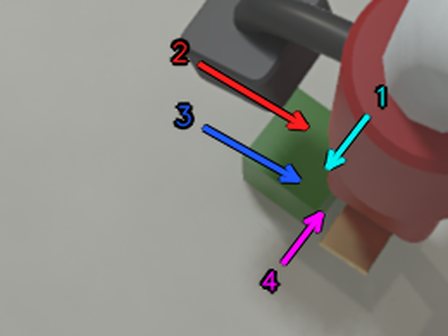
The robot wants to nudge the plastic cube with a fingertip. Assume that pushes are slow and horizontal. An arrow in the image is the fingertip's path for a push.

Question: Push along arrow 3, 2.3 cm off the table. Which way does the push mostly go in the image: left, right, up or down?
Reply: right

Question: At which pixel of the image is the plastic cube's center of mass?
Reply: [304, 160]

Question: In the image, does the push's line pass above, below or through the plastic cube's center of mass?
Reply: Below it

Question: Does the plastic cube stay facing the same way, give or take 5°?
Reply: No.
